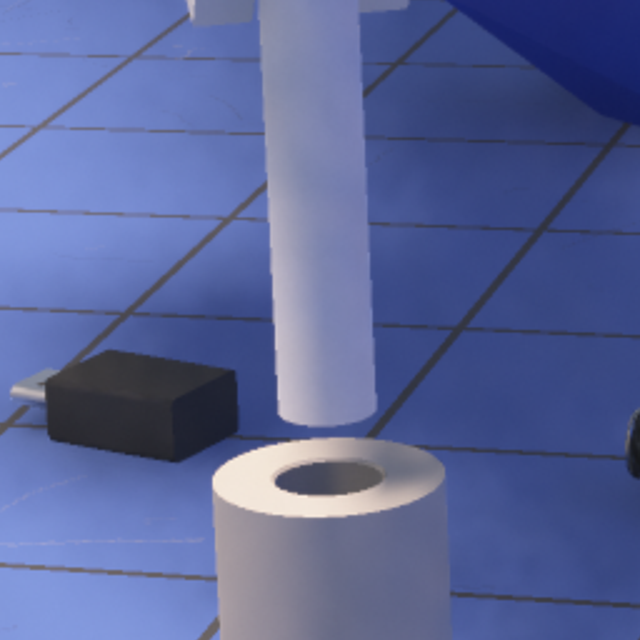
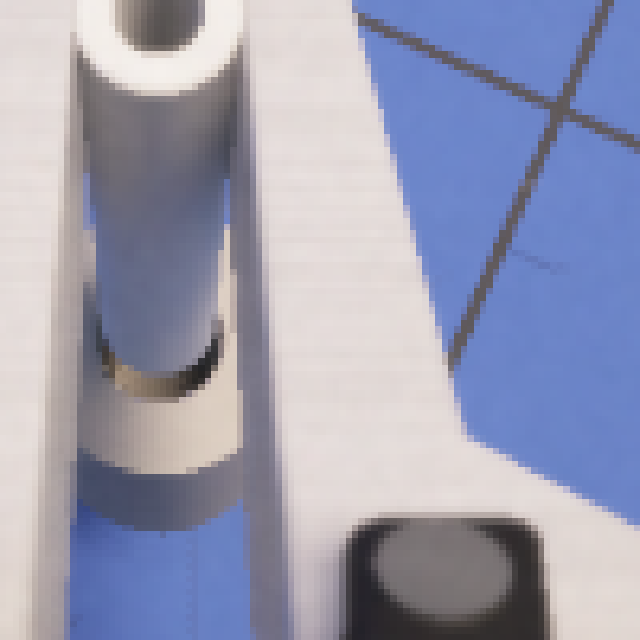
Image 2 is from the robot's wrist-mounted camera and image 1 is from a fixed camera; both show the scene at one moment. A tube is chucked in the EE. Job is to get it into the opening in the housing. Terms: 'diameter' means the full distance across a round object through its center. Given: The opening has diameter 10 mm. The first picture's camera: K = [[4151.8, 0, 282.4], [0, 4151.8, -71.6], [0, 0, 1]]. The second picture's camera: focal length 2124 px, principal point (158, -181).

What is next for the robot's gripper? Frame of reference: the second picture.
It's lined up and straight, so guide it straight in.
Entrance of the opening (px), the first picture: (328, 476)
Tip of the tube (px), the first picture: (327, 410)
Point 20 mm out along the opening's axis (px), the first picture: (318, 268)
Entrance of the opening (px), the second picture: (160, 337)
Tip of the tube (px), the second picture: (158, 317)
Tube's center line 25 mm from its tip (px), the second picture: (158, 223)
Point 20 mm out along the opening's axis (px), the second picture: (161, 270)
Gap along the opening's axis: 6.4 mm
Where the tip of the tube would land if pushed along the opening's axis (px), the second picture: (158, 337)
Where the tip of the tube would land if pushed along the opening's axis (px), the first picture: (330, 476)
